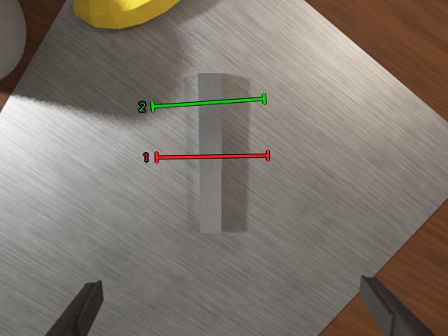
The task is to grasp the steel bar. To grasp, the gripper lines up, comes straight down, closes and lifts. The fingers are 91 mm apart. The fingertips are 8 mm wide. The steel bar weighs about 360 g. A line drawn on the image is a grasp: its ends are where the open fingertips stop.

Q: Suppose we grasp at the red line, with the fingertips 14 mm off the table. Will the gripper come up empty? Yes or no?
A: No
